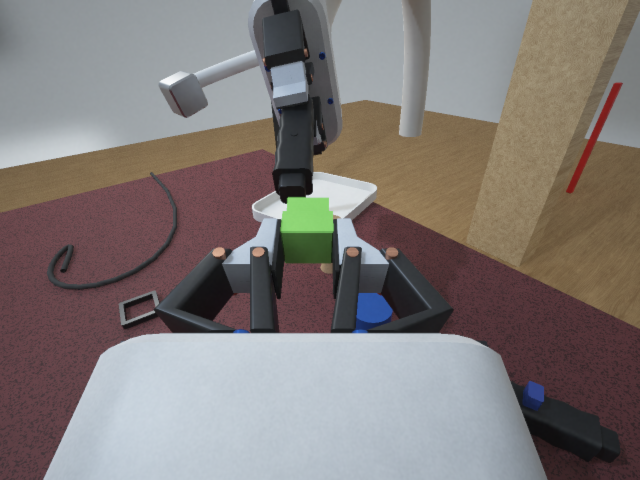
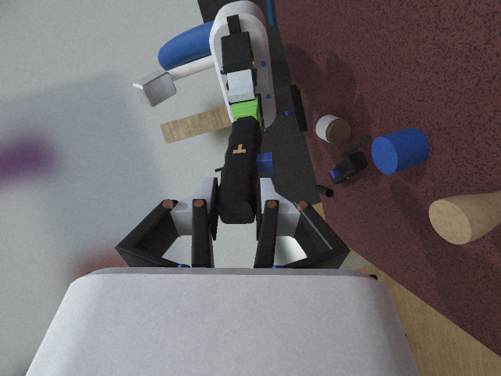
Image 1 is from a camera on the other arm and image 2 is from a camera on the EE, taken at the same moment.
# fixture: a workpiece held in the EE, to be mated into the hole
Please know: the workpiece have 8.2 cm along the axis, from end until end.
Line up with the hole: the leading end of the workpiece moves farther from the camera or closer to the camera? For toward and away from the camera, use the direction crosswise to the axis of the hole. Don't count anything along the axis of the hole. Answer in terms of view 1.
closer
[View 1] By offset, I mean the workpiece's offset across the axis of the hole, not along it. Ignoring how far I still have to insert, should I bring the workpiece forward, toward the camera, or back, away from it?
I should bring it forward.
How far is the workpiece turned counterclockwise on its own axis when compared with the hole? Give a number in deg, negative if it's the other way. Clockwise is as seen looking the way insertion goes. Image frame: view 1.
-1.5
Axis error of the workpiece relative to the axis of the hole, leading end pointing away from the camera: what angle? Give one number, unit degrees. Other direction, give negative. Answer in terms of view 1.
4.5
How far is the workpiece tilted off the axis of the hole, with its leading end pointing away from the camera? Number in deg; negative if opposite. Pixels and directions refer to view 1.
4.5
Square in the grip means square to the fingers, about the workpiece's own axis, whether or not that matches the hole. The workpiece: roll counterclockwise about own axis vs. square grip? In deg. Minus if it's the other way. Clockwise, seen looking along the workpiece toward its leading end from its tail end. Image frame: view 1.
10.0
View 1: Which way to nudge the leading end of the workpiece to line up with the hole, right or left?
right
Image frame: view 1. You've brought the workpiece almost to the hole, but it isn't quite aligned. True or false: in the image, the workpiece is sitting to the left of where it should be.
True
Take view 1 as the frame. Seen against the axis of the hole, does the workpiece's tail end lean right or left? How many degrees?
0.4 degrees left
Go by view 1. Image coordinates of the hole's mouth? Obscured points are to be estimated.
(308, 211)
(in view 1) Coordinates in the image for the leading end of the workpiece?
(292, 195)
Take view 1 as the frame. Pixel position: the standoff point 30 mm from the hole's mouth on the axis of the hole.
(310, 174)
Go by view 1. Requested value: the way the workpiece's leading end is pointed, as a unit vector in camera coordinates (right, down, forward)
[0.00, 0.81, -0.59]
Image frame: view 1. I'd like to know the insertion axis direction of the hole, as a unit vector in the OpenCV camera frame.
[0.00, 0.76, -0.65]
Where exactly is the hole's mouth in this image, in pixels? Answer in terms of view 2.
(246, 124)
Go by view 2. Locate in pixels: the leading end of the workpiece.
(248, 125)
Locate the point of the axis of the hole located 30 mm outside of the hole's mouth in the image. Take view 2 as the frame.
(246, 147)
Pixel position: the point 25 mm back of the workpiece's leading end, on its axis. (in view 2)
(245, 146)
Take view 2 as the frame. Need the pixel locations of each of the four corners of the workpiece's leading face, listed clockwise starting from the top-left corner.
(238, 118), (255, 116), (258, 131), (241, 133)
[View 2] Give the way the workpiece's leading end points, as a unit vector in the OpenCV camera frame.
[0.08, -0.75, 0.66]
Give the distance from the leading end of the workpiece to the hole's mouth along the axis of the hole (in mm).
15.8
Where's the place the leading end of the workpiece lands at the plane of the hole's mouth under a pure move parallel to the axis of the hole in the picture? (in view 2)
(248, 114)
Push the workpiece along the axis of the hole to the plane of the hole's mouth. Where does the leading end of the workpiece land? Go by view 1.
(290, 215)
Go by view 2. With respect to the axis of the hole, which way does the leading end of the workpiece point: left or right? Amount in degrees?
4.4 degrees right
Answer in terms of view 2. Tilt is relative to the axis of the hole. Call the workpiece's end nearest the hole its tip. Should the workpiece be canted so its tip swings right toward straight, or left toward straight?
Left
